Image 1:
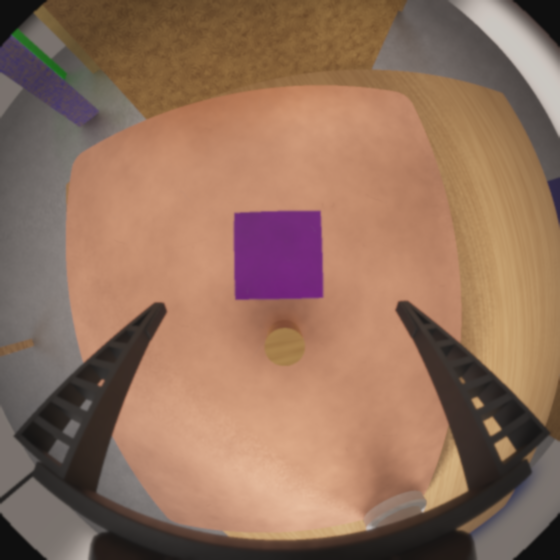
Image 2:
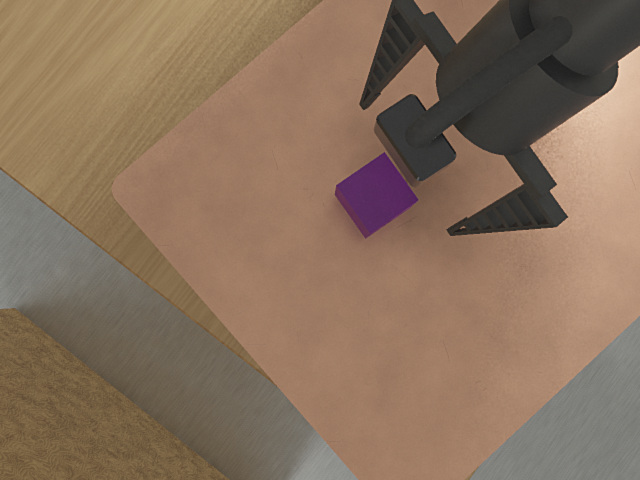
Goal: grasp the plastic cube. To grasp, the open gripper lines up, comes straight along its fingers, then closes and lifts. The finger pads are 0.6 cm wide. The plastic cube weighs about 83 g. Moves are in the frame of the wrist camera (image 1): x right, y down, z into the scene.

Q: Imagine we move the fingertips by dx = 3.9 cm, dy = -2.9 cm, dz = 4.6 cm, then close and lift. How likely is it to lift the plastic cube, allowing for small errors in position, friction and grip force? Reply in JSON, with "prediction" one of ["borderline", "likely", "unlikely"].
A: {"prediction": "unlikely"}

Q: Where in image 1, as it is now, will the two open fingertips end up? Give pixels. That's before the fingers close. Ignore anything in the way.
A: (257, 254) and (411, 255)
